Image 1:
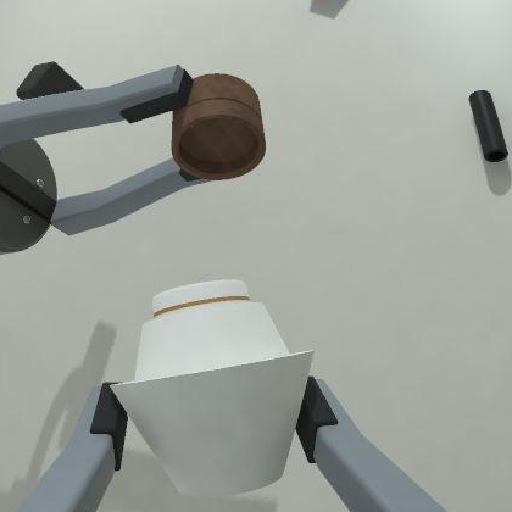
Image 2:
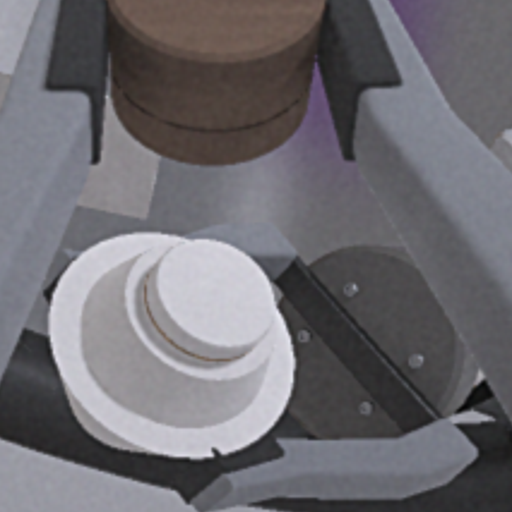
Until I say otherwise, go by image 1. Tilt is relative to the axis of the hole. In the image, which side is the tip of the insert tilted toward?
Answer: Left
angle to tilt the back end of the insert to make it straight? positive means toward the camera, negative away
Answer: +19°
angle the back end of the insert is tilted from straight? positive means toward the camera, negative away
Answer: -19°
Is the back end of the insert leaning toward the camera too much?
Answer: No
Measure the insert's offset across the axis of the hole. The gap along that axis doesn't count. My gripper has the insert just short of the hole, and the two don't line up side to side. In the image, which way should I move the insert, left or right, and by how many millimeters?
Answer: Right, 7.6 mm
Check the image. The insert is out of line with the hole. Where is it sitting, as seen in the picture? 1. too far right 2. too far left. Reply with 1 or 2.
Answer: 2
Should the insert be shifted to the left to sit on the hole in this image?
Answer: No
